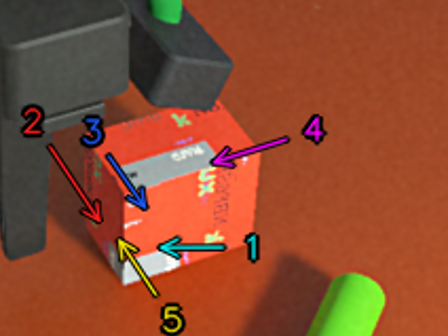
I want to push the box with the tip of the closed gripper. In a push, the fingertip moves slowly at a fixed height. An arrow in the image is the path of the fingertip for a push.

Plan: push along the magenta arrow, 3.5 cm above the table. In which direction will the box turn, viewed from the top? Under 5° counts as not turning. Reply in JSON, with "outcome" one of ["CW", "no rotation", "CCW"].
{"outcome": "no rotation"}
